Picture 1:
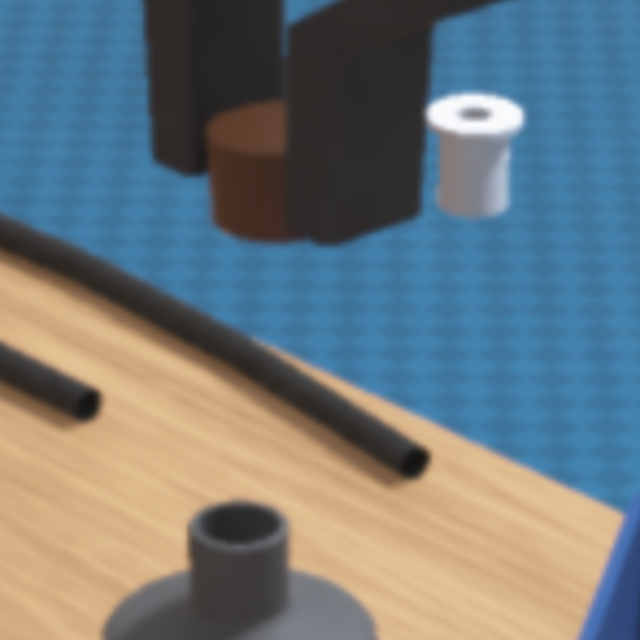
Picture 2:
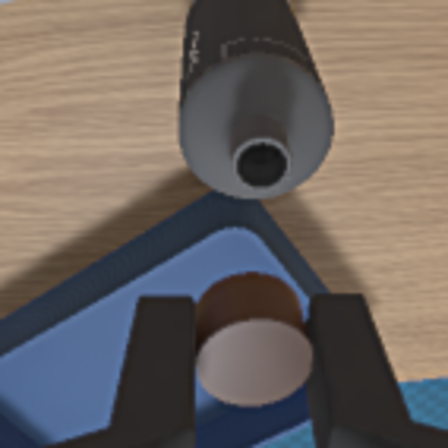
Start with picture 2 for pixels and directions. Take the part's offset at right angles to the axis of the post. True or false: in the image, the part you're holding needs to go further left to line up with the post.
False
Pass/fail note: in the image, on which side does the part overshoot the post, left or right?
Left
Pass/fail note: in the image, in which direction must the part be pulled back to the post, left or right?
Right
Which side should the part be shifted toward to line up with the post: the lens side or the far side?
the lens side
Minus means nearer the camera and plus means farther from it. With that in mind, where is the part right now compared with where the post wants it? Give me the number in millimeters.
+2.1 mm
